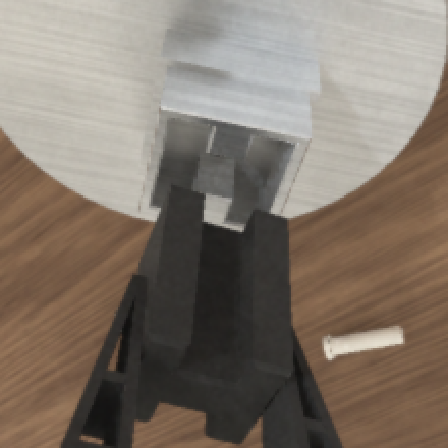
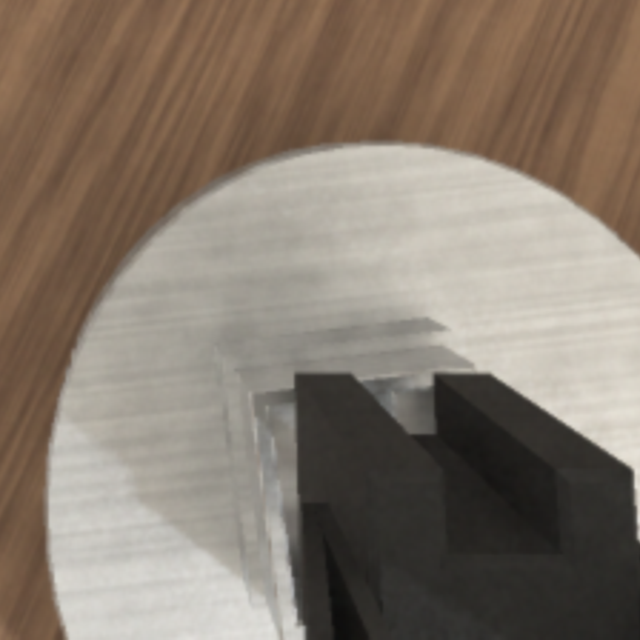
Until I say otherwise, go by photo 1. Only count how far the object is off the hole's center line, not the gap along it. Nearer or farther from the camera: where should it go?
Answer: nearer

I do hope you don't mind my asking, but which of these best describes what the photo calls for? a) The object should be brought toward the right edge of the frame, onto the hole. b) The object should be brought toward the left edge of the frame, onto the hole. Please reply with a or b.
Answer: a

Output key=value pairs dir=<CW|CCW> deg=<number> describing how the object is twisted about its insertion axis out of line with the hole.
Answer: dir=CW deg=6

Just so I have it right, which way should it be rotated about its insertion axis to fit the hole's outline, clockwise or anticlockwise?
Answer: Anticlockwise

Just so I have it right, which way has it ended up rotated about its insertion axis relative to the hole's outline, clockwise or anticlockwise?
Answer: Clockwise

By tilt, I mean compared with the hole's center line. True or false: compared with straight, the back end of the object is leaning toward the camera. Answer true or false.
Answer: true
